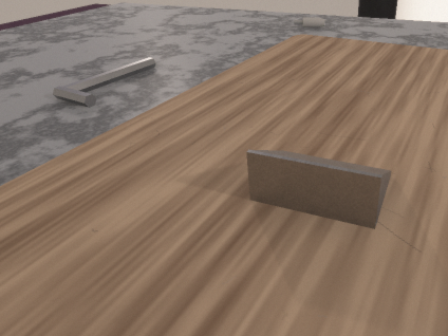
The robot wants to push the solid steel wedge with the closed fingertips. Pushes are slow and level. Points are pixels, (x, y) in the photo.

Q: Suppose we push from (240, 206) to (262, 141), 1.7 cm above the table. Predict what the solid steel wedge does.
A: It slides, and turns clockwise by about 40° (seen from above).

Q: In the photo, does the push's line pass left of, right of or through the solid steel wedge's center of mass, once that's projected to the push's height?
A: Left of it

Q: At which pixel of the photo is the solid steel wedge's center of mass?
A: (320, 177)

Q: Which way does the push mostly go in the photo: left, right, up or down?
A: up
